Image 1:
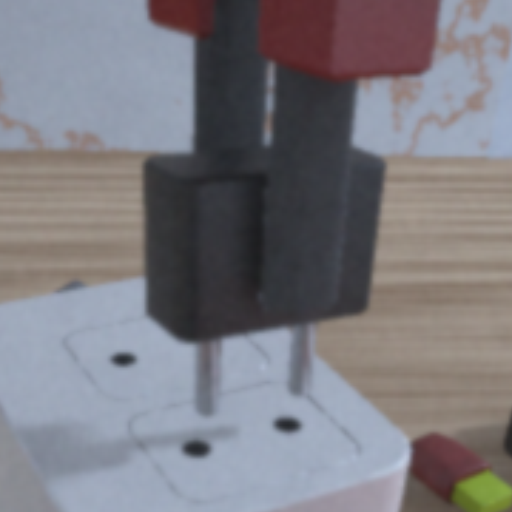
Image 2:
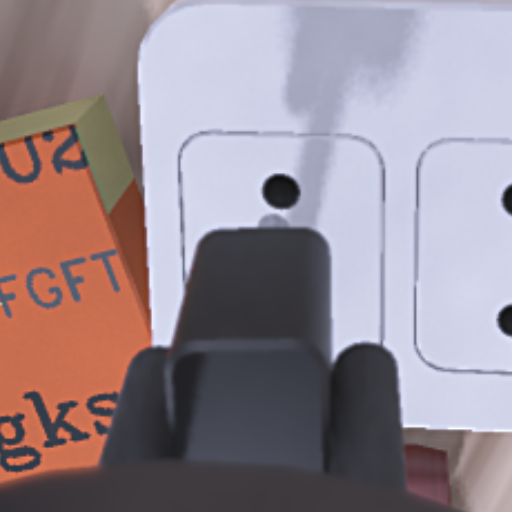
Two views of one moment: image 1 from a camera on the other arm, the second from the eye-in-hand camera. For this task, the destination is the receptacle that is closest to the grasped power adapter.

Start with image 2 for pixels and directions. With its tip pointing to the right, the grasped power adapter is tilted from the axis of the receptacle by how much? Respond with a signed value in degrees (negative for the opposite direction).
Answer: -6

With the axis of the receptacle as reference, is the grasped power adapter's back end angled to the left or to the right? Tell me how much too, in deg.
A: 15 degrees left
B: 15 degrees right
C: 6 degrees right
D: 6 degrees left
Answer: C

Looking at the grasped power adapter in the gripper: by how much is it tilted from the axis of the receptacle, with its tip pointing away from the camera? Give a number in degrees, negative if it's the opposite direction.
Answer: -1

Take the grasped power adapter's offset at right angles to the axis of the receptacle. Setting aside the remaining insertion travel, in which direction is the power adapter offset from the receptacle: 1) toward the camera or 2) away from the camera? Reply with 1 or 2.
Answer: 2

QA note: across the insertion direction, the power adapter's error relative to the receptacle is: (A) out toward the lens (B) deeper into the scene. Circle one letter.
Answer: B

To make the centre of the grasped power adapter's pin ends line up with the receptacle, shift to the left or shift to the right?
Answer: Left
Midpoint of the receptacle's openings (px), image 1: x=243, y=436
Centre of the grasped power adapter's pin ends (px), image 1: x=253, y=402
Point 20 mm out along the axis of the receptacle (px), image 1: x=248, y=339
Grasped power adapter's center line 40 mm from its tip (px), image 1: x=266, y=168
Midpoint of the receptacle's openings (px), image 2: x=282, y=252
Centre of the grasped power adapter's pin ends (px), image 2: x=275, y=287
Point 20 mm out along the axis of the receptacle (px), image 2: x=257, y=323
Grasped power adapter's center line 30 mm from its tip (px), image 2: x=259, y=425
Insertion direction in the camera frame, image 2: [0.07, -0.26, 0.96]
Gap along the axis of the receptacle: 0.69 cm
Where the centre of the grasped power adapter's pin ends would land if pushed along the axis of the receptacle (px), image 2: x=283, y=263
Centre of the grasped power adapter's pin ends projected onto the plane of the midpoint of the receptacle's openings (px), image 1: x=251, y=433

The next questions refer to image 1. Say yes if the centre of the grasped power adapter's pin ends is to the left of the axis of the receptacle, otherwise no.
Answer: No

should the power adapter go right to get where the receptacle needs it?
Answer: no

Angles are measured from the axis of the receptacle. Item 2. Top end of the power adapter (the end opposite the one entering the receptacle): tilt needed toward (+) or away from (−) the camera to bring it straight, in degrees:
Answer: 6°

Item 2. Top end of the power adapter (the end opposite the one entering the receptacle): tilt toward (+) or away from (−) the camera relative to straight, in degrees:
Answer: -6°
